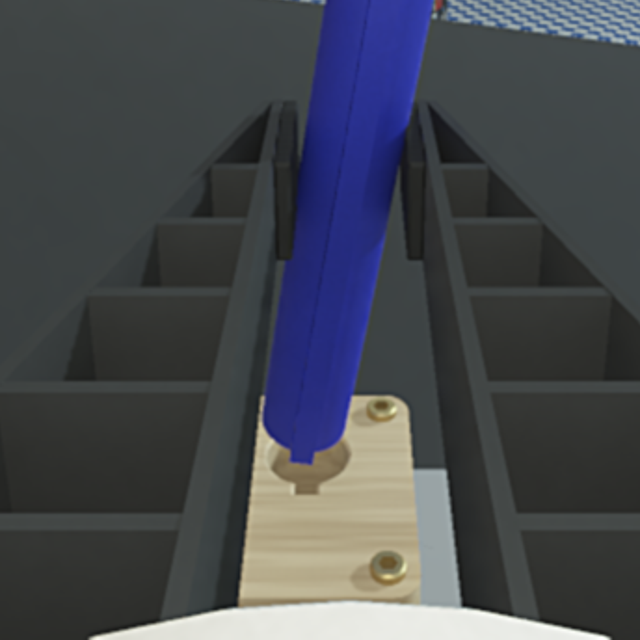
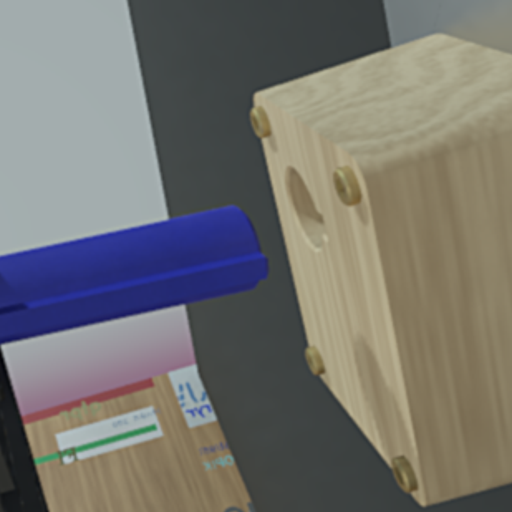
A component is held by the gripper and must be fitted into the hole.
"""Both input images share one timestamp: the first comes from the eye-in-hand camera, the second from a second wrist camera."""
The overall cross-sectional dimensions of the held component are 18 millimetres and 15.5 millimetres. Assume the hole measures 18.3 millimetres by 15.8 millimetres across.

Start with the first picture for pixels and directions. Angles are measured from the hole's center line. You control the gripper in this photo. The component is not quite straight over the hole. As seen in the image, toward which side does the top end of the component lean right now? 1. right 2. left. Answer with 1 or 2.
1
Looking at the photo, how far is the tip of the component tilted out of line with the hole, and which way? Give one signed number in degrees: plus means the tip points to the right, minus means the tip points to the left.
-8°
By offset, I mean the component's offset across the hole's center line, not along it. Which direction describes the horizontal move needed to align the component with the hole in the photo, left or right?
Right
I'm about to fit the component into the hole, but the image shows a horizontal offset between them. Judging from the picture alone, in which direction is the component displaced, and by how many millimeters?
Left, 0.7 mm.
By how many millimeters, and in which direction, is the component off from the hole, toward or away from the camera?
7.5 mm toward the camera
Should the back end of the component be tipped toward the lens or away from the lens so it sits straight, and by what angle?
Away from the lens, 7°
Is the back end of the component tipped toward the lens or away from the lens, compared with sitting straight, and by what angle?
Toward the lens, 7°
